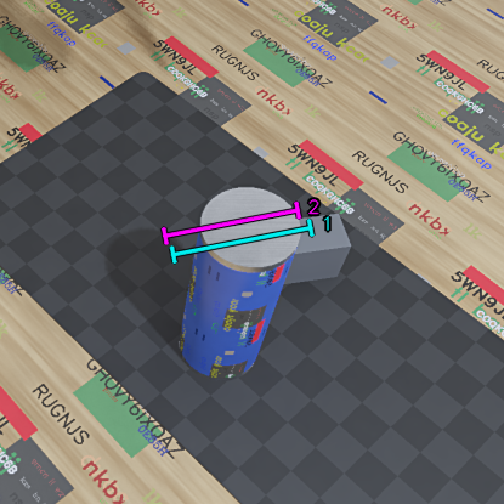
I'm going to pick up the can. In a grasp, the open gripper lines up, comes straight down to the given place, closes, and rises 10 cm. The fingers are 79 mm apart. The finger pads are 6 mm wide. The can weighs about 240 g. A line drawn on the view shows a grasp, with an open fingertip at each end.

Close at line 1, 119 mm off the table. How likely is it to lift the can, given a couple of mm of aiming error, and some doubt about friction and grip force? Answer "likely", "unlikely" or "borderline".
likely
